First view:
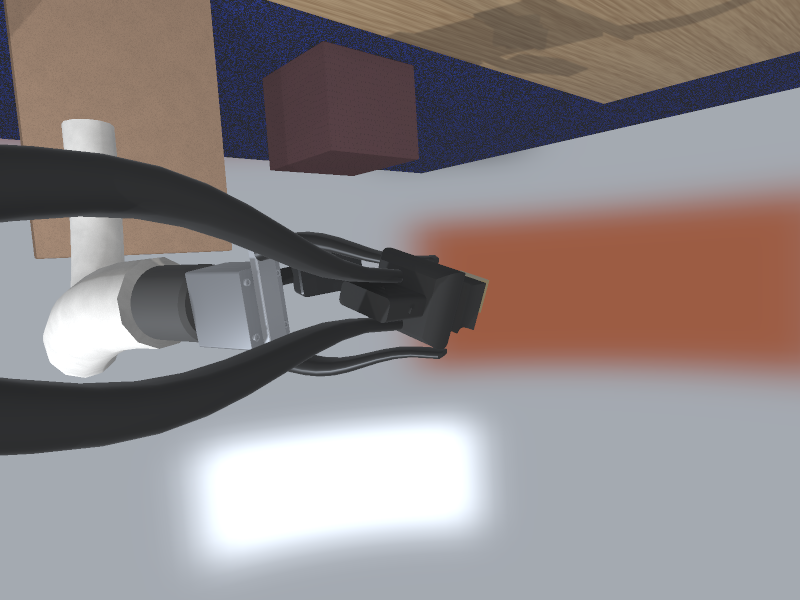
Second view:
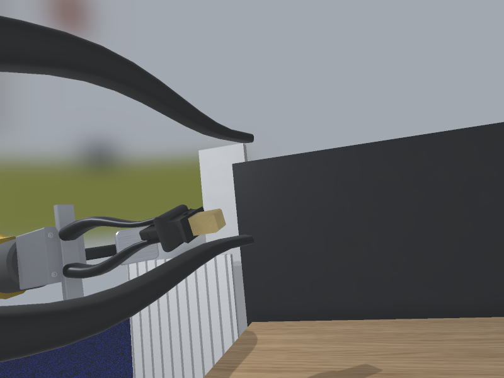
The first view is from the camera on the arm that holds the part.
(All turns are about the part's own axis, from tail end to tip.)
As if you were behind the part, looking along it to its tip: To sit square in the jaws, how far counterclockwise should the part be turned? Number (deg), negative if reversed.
+18
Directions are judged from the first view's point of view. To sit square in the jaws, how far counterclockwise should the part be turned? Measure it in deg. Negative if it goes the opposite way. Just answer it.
+18
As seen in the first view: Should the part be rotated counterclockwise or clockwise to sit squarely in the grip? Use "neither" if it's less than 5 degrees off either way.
Counterclockwise
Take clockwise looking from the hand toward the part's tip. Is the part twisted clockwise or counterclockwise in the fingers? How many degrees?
18 degrees clockwise
